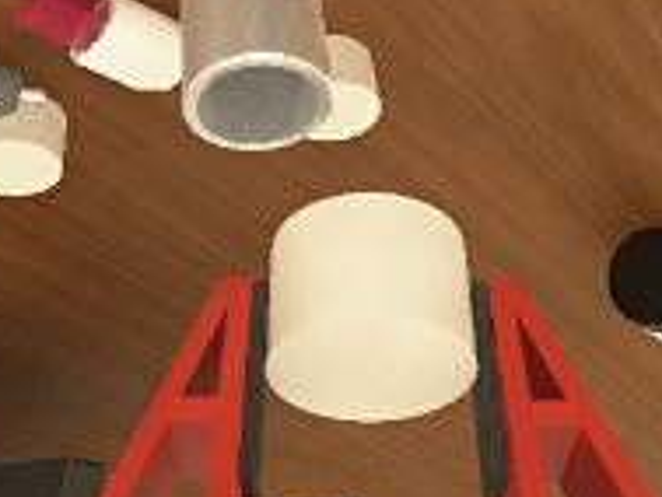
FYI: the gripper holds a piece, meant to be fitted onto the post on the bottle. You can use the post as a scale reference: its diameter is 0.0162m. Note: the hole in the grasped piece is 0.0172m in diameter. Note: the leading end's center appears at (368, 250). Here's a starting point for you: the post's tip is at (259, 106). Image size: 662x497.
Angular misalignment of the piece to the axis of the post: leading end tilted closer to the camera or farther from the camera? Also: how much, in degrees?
5° farther

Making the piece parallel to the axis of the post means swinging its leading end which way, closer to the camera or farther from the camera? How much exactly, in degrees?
5° closer

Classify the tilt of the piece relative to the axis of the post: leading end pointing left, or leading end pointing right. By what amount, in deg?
7° right

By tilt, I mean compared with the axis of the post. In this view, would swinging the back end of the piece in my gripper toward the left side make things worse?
Yes

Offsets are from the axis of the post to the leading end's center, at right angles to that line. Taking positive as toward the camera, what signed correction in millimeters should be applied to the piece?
+14.8 mm

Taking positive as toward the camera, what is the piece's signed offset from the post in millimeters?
-14.8 mm

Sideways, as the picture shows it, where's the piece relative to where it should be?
Too far right

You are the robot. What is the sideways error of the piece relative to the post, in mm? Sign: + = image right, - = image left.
+9.8 mm

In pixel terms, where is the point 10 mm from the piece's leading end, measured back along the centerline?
(370, 332)

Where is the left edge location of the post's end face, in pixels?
(182, 116)

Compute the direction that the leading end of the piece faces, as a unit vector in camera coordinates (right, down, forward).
[0.00, -0.67, 0.75]

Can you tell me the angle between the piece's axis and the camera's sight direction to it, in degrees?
55

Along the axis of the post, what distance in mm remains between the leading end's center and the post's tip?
10.2 mm

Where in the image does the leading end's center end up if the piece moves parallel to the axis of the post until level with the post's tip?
(355, 173)

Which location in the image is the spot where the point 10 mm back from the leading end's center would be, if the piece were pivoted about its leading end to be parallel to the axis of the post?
(381, 335)
